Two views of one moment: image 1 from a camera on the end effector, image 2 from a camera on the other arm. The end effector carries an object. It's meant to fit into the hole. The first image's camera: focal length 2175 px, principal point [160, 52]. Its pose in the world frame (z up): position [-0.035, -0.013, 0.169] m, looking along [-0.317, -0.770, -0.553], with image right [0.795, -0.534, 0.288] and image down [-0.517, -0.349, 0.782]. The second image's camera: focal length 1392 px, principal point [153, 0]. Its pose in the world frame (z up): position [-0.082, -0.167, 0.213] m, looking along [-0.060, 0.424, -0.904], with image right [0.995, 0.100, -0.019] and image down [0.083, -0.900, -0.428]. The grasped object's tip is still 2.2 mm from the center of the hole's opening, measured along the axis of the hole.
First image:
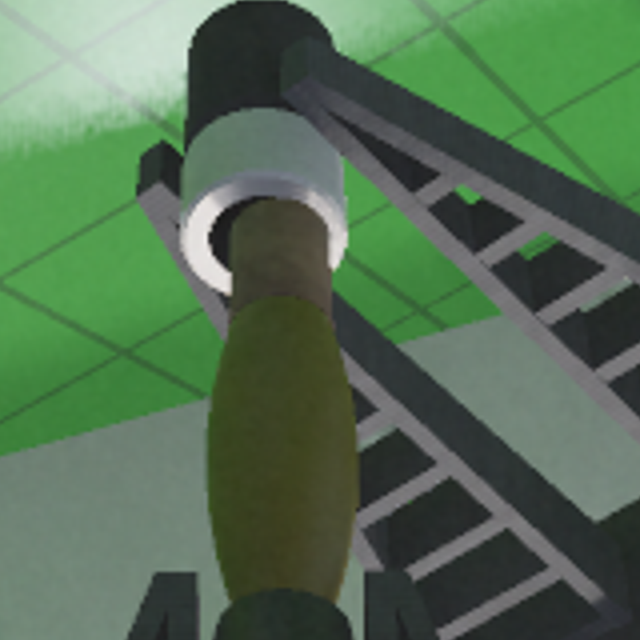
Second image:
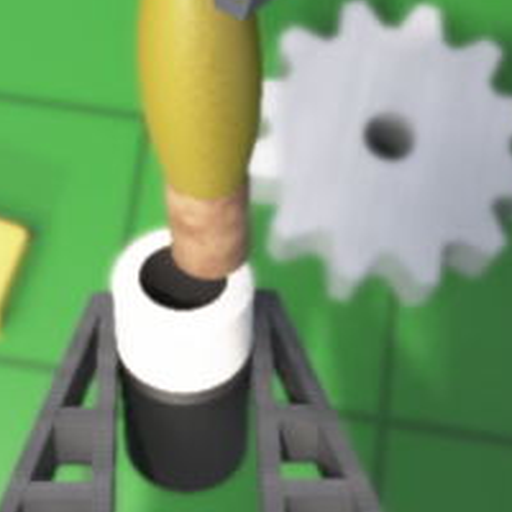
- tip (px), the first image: [280, 233]
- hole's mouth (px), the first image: [263, 239]
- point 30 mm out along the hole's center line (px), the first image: [265, 564]
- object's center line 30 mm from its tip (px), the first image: [283, 584]
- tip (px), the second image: [211, 248]
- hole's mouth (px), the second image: [183, 276]
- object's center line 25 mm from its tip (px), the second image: [198, 18]
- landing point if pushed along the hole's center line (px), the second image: [211, 266]
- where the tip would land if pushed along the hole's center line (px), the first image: [279, 213]

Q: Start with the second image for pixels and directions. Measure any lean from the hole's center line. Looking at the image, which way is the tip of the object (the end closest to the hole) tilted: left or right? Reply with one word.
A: right

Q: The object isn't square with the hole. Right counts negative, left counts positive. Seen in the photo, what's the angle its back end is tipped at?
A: 2.2°

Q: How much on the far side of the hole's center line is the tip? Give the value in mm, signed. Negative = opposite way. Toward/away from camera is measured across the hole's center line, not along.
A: 1.1

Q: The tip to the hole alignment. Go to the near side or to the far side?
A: near side

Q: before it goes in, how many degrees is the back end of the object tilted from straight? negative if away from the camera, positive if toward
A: +2.2°

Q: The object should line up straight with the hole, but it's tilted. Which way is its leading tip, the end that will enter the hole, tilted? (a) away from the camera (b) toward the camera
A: a

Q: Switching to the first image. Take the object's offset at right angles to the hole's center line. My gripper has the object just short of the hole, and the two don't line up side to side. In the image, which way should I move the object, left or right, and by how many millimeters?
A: Left, 1.1 mm

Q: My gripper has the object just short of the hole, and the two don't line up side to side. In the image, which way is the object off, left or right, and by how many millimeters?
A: Right, 1.1 mm
